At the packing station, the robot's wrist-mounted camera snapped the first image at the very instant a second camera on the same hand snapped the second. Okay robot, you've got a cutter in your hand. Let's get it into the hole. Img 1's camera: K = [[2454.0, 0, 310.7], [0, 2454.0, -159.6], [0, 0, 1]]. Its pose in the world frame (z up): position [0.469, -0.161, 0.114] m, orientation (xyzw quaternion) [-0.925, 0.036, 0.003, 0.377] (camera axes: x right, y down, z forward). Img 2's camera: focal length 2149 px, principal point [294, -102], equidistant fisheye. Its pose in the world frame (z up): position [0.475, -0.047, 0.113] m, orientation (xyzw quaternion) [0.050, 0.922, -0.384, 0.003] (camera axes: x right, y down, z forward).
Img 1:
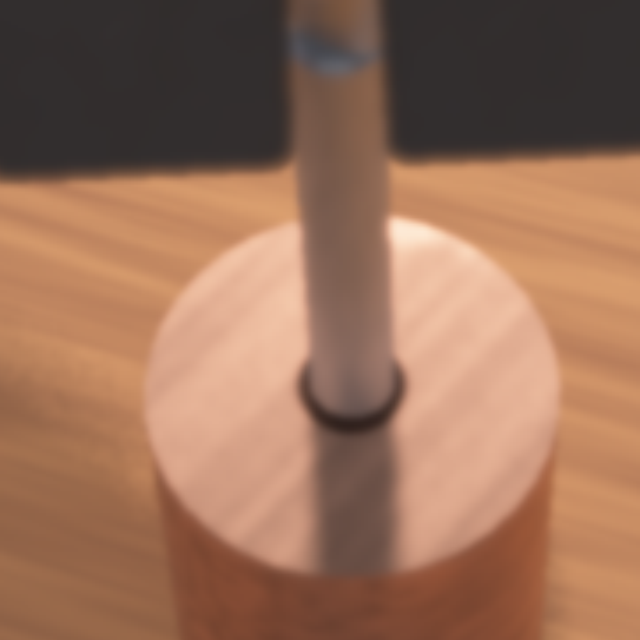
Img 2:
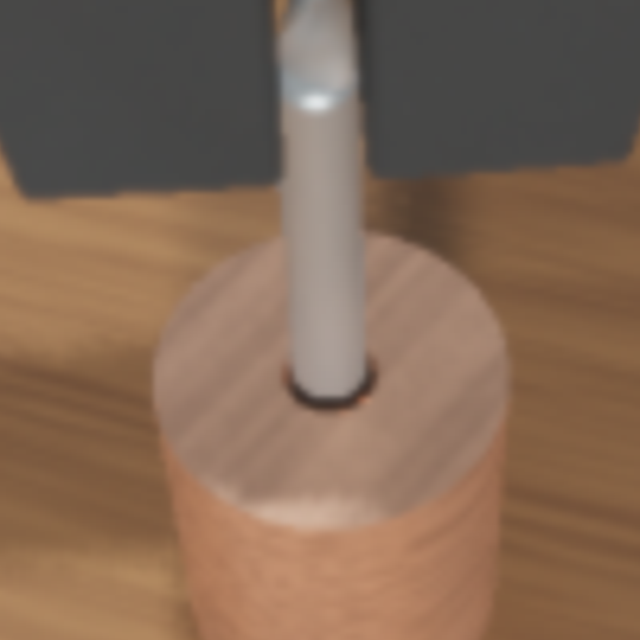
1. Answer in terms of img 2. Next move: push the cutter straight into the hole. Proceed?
Yes. It's lined up and straight, so push it straight in.
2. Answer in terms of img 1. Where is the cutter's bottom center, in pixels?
[352, 383]
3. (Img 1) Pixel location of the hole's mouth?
[351, 385]
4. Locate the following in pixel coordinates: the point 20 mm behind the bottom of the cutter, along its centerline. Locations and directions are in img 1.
[338, 86]
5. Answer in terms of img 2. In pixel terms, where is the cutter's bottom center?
[329, 371]
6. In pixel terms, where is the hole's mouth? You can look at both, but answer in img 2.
[330, 372]
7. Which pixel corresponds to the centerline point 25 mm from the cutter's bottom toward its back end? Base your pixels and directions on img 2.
[313, 40]
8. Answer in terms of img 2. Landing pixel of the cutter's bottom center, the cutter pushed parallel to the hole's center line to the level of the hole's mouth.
[329, 372]
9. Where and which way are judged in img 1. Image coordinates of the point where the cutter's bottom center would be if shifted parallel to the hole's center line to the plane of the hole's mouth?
[352, 385]
